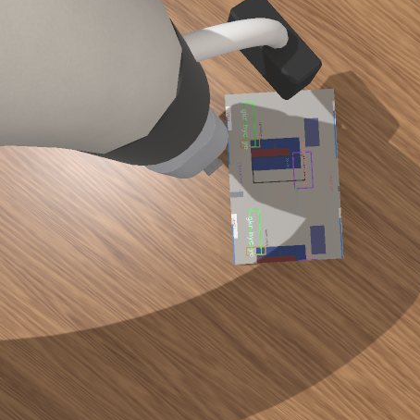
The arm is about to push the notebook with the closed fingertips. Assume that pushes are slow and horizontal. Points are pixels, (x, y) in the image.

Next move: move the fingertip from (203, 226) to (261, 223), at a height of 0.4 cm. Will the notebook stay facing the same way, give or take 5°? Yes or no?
No
